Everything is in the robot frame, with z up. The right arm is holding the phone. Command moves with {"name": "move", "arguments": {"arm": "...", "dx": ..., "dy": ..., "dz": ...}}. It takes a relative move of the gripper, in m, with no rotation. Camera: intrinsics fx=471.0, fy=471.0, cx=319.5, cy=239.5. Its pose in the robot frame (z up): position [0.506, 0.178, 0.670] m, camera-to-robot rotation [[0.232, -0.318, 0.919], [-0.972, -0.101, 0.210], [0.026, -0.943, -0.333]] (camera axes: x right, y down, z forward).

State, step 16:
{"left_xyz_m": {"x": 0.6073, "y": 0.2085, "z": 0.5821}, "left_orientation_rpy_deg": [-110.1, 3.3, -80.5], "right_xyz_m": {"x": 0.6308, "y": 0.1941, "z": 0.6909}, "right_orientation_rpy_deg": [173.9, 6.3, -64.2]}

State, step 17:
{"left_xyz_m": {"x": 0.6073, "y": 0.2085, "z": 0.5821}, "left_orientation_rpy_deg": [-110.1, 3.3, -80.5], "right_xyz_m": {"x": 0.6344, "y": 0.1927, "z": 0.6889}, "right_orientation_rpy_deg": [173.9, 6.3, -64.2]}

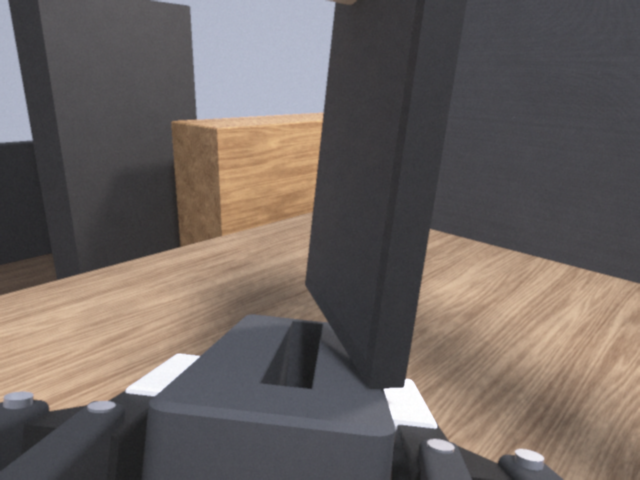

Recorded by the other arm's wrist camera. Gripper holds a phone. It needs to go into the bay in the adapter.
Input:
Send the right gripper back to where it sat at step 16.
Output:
{"name": "move", "arguments": {"arm": "right", "dx": -0.0036, "dy": 0.0014, "dz": 0.0020}}

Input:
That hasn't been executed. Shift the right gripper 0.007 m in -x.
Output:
{"name": "move", "arguments": {"arm": "right", "dx": -0.0070, "dy": 0.0000, "dz": 0.0000}}

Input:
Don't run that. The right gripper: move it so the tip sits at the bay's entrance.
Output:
{"name": "move", "arguments": {"arm": "right", "dx": -0.0046, "dy": 0.0111, "dz": -0.0055}}
